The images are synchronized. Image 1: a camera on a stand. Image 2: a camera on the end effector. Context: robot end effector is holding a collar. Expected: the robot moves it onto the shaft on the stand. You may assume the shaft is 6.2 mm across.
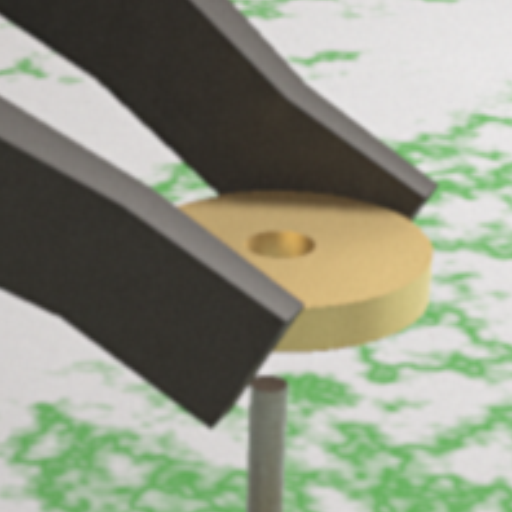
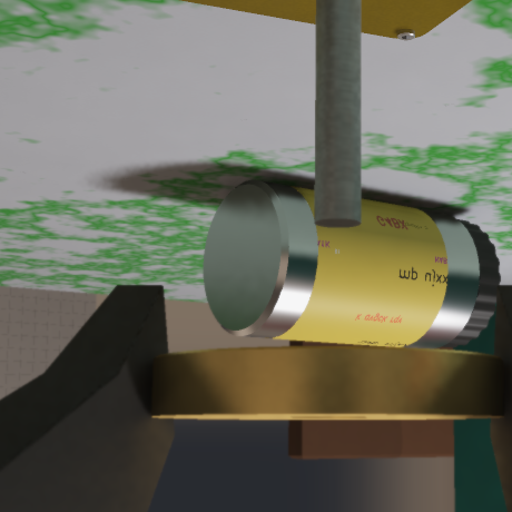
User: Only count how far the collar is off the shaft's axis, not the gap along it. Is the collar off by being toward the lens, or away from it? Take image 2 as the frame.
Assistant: Away from the lens, 1.6 mm.
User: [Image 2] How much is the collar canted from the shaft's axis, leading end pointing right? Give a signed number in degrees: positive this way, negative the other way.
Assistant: 0
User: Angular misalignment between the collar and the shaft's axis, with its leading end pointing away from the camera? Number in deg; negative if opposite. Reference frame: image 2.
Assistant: 0
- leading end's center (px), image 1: (278, 288)
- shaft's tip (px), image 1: (268, 383)
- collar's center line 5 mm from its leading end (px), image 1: (279, 259)
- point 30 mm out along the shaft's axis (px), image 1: (274, 215)
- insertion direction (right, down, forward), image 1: [0.07, 0.90, 0.43]
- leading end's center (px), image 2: (329, 360)
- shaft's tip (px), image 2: (337, 223)
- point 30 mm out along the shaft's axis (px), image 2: (336, 450)
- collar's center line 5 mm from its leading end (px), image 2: (328, 398)
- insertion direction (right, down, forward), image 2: [0.00, -0.99, 0.13]
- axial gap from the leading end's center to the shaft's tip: 18.2 mm
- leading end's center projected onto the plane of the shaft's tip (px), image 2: (329, 225)
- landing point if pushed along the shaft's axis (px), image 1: (274, 388)
